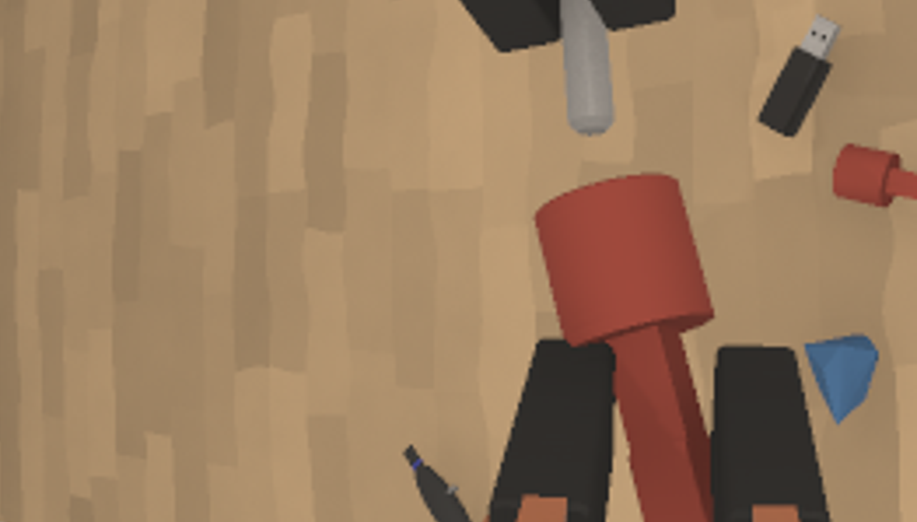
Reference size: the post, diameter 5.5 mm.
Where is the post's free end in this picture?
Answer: (592, 131)

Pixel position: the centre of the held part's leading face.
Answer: (606, 199)

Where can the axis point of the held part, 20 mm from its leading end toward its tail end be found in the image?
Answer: (650, 368)

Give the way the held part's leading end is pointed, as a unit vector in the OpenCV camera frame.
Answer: [-0.25, -0.90, 0.34]

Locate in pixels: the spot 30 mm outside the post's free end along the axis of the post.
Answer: (613, 389)

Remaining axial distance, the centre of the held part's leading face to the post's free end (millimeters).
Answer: 8.4 mm

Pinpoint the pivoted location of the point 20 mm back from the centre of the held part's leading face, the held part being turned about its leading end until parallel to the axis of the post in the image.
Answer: (620, 373)

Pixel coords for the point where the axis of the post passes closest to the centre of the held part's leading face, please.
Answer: (597, 201)

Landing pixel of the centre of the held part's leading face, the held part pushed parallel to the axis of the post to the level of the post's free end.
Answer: (600, 129)

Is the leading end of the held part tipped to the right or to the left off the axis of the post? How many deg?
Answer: 9° left

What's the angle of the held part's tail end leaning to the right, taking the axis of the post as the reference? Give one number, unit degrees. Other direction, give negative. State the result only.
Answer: 9
